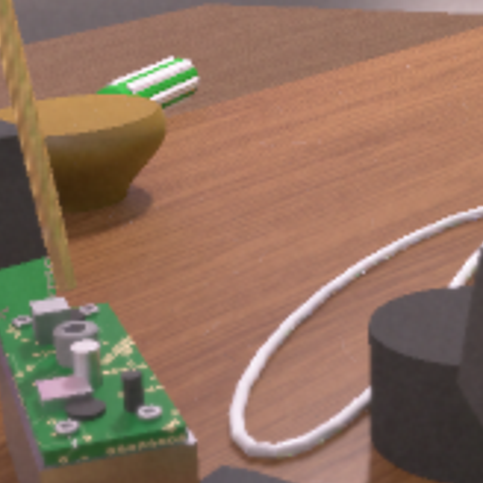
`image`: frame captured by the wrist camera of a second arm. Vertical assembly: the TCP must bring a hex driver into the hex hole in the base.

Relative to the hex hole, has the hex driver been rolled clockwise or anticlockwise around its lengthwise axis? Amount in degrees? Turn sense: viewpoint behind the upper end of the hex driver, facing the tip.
Hard to tell from this view: probably between 27° clockwise and 33° anticlockwise. A closer look or another angle would help.
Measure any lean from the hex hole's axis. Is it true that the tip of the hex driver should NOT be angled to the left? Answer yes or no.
no
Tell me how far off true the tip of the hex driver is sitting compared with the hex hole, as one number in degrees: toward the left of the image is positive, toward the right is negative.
-6°
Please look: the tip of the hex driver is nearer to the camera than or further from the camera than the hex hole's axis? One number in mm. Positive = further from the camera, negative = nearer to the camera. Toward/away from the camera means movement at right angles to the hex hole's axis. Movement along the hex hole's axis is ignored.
7
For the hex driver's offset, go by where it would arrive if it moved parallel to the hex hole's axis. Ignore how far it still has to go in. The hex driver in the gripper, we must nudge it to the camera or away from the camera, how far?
To the camera, 7 mm.
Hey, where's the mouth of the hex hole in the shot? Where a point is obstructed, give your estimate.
[75, 328]
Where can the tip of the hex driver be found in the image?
[66, 288]
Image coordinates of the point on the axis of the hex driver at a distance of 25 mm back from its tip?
[40, 174]
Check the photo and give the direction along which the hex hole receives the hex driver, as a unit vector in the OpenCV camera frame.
[0.10, 0.93, 0.35]
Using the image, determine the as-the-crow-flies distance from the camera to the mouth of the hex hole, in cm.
24.0 cm
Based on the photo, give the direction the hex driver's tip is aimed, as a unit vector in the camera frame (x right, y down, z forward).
[0.22, 0.92, 0.32]
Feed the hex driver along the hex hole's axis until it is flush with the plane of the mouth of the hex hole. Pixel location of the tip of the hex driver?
[69, 315]
